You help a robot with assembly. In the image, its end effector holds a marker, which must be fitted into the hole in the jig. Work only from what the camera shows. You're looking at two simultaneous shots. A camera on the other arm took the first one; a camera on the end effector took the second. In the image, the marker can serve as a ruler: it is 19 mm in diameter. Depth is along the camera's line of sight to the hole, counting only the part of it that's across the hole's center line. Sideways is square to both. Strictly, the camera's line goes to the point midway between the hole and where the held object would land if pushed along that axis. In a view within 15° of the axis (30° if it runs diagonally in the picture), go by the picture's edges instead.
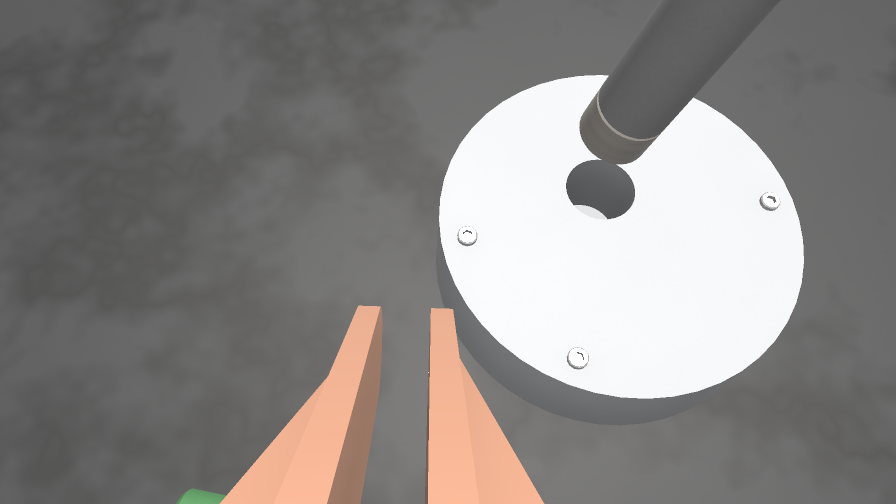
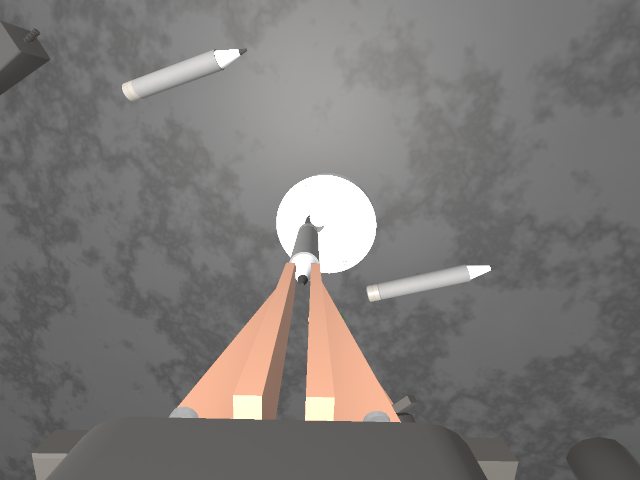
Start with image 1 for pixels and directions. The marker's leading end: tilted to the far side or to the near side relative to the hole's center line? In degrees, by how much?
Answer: 0°
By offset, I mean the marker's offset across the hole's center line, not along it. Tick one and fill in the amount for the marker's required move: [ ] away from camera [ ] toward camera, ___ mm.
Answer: Away from camera, 1.5 mm
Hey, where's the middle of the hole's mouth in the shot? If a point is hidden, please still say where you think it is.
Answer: (600,188)
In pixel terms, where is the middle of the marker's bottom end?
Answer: (611,134)
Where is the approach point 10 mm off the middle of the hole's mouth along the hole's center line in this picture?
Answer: (608,170)
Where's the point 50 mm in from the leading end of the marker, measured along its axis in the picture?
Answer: (708,11)
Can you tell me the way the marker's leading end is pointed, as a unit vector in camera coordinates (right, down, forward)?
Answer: [-0.21, 0.37, 0.91]
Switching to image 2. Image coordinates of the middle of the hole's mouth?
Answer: (314,223)
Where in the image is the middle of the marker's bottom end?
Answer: (308,232)
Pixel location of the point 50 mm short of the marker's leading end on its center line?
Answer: (306,244)
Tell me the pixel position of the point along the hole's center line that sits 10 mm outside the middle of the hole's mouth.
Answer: (313,225)
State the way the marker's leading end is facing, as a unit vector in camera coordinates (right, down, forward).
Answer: [-0.02, -0.21, 0.98]
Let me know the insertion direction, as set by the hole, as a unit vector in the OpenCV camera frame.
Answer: [0.14, -0.28, 0.95]
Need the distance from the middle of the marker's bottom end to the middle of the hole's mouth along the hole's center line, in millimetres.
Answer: 28.0 mm
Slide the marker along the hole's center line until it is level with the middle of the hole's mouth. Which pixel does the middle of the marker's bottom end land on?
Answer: (312,225)
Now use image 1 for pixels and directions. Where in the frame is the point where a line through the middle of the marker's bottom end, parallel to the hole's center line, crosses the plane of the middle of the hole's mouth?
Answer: (589,189)
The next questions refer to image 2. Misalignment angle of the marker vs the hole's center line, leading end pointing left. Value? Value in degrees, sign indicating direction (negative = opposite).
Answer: 9
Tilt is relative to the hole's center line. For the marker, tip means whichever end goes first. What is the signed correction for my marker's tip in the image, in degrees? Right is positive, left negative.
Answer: 9°
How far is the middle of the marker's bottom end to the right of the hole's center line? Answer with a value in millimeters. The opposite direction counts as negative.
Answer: -2.1
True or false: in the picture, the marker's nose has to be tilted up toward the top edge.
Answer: True
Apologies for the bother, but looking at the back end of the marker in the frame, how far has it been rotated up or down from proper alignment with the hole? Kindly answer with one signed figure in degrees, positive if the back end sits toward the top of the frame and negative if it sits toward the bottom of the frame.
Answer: +4°
